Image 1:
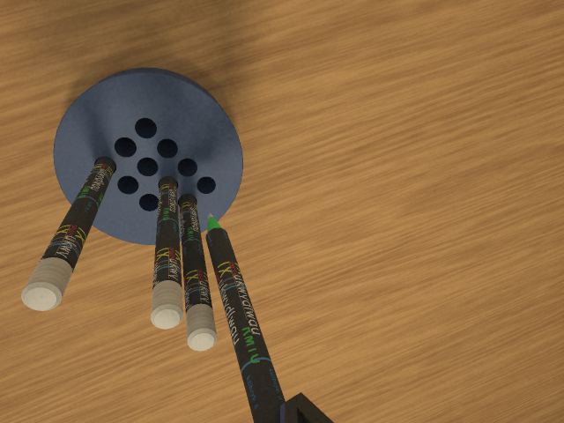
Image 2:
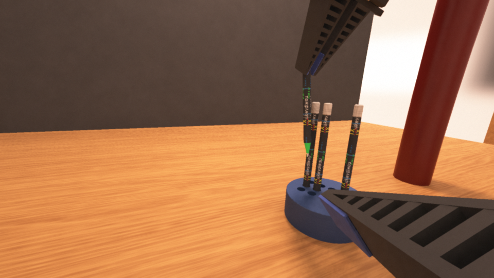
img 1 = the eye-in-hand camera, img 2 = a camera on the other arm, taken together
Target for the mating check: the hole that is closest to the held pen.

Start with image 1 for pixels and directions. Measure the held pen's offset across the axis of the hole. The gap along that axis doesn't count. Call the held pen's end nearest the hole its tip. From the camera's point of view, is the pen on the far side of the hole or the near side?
The near side
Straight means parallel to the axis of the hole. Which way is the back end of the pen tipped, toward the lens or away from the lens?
Away from the lens
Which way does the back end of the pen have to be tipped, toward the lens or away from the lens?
Toward the lens
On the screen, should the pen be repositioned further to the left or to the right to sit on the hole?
It should be repositioned further to the right.
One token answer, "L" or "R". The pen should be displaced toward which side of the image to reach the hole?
R
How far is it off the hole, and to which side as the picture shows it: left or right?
2 mm to the left
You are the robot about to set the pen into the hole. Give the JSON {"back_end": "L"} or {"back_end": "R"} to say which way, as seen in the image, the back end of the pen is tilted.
{"back_end": "R"}
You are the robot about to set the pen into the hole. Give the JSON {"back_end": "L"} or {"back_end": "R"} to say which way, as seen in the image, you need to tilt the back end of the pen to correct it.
{"back_end": "L"}
